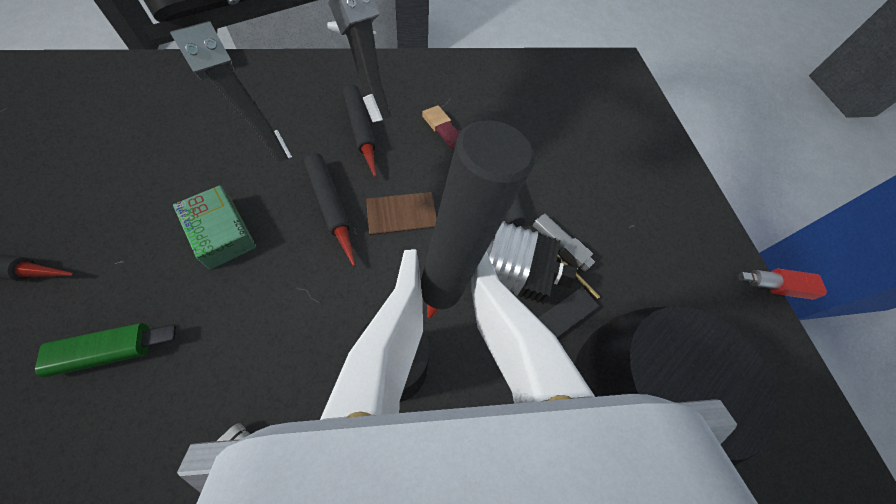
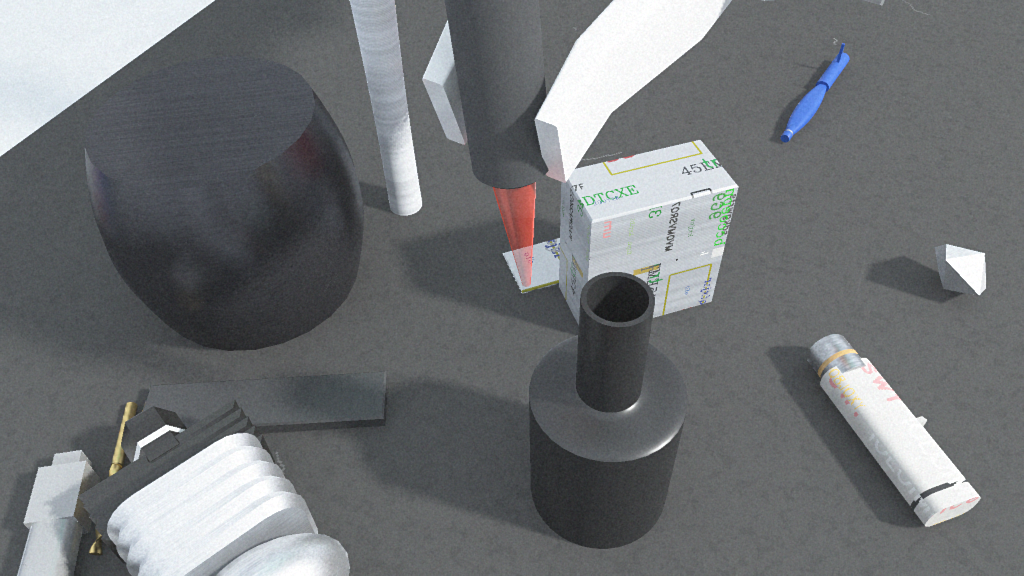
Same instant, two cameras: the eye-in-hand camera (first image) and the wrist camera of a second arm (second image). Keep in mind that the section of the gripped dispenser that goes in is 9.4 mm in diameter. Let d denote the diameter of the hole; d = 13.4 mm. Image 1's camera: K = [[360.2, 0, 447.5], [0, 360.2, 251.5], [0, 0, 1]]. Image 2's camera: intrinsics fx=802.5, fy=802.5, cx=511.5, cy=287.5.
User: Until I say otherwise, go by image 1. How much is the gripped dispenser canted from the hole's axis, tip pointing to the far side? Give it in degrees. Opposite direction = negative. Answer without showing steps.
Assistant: 1

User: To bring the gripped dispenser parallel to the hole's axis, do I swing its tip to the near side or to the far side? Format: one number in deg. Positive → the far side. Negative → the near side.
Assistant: -1

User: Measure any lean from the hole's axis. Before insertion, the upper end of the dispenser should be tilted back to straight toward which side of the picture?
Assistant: Left

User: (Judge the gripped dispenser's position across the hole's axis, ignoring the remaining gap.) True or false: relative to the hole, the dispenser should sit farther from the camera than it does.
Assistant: False
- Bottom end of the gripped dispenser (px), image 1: (429, 316)
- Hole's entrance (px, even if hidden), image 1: (385, 332)
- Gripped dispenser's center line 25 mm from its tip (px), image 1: (437, 295)
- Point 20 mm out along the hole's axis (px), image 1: (381, 317)
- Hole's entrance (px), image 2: (617, 298)
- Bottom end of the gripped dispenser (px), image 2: (526, 283)
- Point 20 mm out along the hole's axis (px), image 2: (624, 230)
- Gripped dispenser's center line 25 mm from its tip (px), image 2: (515, 191)
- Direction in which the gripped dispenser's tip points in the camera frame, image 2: [0.10, 0.71, 0.69]
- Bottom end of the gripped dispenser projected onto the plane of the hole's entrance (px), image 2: (526, 288)
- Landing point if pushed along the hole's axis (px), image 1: (429, 317)
